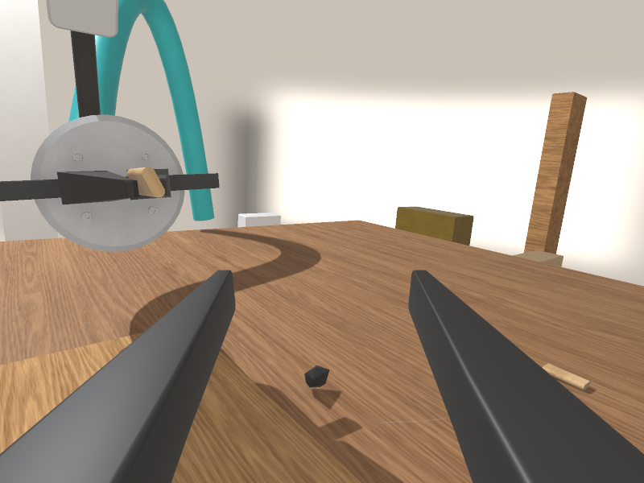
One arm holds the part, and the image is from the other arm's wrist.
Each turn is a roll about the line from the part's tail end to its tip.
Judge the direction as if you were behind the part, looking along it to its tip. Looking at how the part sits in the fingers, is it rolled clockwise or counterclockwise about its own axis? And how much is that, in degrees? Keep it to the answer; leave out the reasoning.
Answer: clockwise, 22°
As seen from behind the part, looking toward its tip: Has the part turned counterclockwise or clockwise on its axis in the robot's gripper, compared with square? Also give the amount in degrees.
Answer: clockwise, 22°
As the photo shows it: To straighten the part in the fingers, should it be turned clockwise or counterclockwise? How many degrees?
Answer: clockwise, 22°
